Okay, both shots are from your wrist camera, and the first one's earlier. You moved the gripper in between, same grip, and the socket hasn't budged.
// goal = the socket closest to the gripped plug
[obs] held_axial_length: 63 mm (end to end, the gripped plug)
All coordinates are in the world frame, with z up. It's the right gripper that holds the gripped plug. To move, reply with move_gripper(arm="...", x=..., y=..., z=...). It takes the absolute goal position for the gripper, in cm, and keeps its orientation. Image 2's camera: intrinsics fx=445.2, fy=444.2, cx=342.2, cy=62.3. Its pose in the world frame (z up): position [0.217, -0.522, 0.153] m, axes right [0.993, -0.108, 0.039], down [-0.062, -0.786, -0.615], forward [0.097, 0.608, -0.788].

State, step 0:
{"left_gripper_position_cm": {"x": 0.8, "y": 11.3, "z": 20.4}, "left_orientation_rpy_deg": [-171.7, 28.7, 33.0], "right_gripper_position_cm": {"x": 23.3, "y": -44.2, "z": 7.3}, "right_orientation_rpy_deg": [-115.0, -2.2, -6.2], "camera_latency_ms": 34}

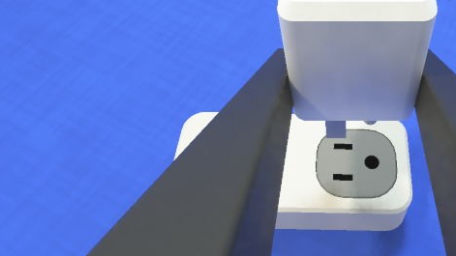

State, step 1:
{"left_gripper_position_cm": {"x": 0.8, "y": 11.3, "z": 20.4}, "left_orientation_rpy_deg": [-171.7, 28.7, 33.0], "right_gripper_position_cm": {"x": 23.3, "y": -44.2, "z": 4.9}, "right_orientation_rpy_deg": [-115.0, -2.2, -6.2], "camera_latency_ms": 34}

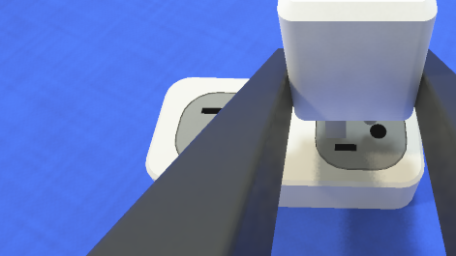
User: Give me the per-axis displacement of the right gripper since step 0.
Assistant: {"x": 0.0, "y": 0.0, "z": -2.4}
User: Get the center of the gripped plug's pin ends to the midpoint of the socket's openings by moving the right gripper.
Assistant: move_gripper(arm="right", x=23.6, y=-44.3, z=4.2)
